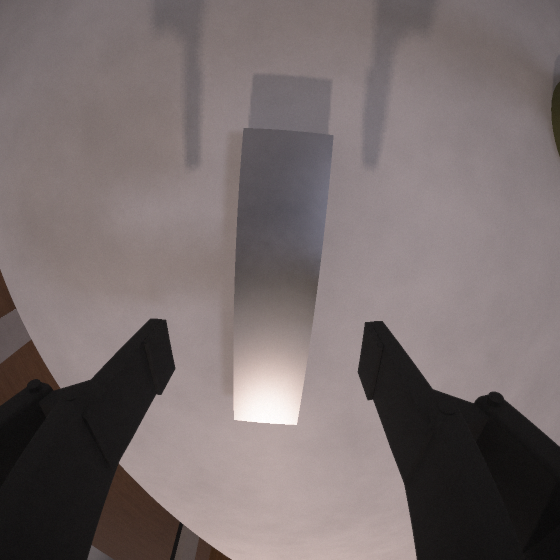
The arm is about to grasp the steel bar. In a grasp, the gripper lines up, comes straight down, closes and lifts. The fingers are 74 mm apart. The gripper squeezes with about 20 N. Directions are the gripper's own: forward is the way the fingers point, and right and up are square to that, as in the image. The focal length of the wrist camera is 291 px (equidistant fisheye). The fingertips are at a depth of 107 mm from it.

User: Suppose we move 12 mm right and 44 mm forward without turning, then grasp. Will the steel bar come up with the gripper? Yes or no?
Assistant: Yes

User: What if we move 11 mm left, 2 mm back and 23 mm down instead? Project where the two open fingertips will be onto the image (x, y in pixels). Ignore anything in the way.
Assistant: (156, 391) and (328, 399)

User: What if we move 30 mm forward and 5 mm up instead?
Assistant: (191, 303) and (347, 305)

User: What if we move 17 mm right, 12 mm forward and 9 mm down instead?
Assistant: (219, 349) and (387, 348)

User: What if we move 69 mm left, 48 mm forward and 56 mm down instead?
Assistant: (118, 372) and (220, 382)
